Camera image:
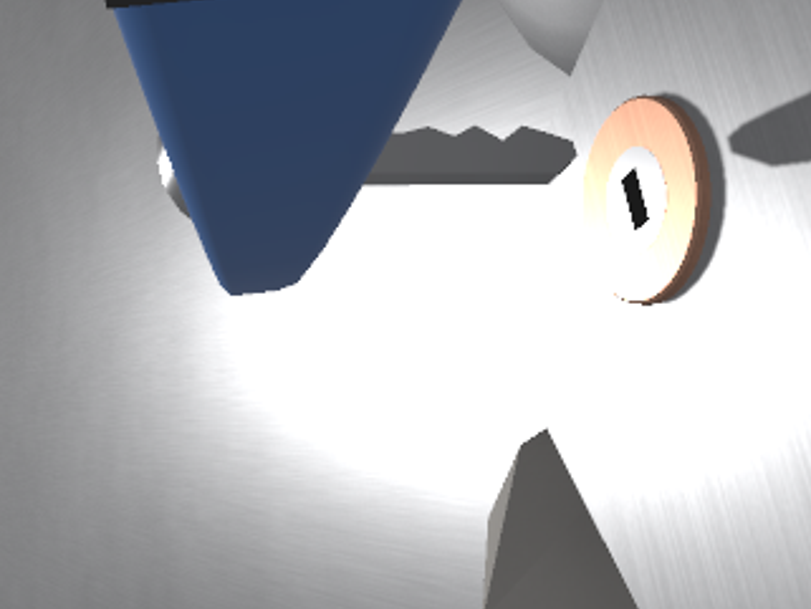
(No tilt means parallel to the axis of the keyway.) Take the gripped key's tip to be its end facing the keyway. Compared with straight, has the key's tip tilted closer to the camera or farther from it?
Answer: Closer to the camera.
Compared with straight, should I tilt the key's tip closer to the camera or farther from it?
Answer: Farther from the camera.
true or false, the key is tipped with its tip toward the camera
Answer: true
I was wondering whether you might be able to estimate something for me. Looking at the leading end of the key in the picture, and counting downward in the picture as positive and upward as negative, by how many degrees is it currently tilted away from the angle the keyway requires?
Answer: -3.3°
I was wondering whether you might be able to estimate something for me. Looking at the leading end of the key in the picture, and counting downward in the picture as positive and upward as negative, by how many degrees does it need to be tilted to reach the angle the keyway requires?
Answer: +3.3°
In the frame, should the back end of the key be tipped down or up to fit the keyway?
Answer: up
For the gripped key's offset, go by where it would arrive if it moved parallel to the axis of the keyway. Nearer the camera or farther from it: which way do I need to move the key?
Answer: Nearer the camera.
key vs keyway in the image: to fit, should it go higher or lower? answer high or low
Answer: low
